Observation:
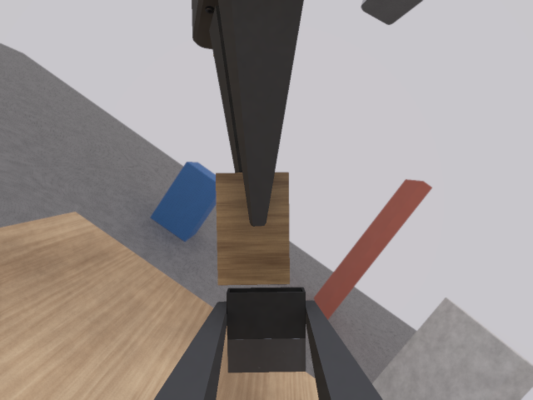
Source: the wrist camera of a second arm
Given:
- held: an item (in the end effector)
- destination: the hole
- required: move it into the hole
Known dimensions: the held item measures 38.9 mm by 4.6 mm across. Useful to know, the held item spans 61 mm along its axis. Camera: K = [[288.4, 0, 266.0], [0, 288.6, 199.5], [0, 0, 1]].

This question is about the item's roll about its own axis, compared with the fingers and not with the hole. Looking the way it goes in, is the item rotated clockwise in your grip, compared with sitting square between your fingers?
Yes

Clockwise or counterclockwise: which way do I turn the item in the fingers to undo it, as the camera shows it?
counterclockwise

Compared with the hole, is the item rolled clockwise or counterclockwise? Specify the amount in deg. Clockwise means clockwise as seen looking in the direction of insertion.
0°

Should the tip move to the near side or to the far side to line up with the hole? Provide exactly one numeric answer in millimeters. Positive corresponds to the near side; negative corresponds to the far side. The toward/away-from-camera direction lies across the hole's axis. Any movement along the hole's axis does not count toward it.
-0.2

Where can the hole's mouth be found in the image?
(265, 290)

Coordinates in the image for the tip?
(254, 283)

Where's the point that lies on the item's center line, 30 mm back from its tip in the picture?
(253, 229)

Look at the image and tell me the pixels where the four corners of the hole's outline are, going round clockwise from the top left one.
(230, 288), (301, 287), (302, 291), (229, 292)

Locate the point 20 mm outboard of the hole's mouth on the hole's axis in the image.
(265, 254)

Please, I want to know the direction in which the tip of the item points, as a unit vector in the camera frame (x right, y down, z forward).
[0.01, 1.00, 0.05]

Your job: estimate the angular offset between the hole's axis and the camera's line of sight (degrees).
70°

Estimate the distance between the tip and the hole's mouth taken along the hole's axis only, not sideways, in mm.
3.9 mm

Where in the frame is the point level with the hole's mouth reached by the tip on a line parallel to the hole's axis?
(254, 290)
